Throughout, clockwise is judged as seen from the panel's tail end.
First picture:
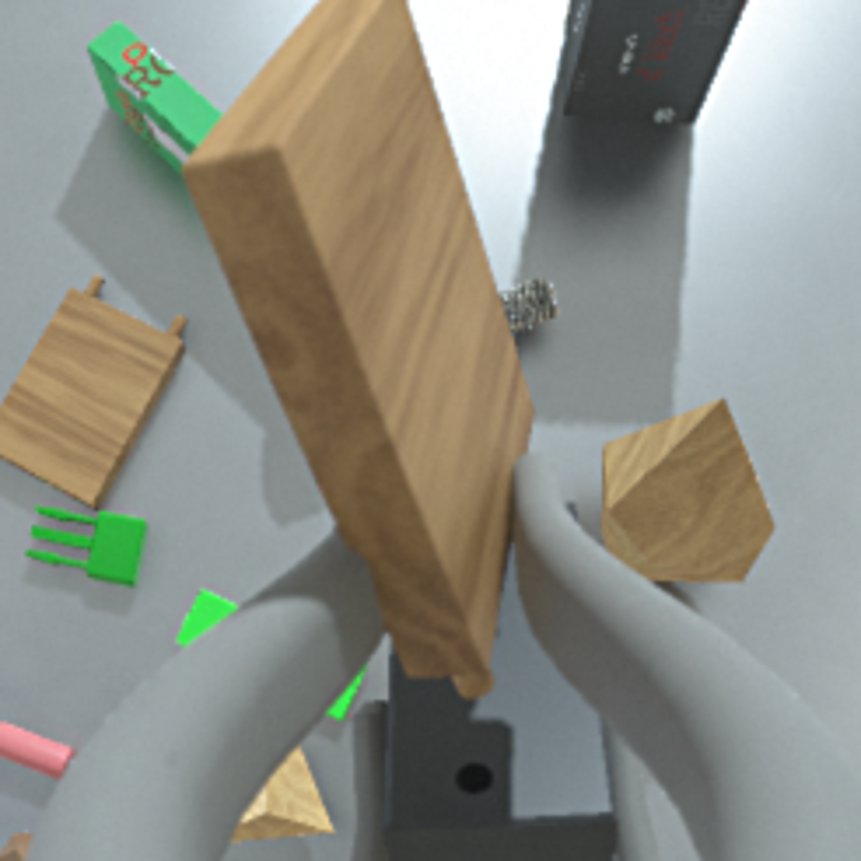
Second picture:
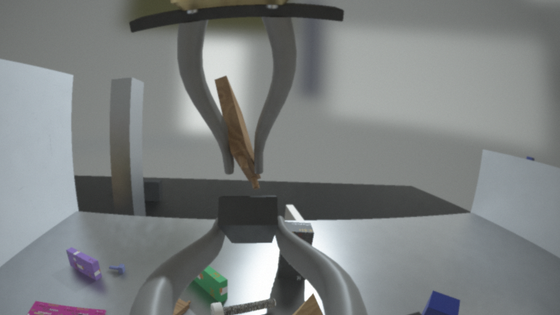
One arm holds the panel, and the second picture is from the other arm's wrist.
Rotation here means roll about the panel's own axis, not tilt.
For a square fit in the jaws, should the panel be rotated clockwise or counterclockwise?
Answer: counterclockwise
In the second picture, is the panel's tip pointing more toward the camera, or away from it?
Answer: toward
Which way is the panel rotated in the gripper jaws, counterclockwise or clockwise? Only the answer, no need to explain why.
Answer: clockwise
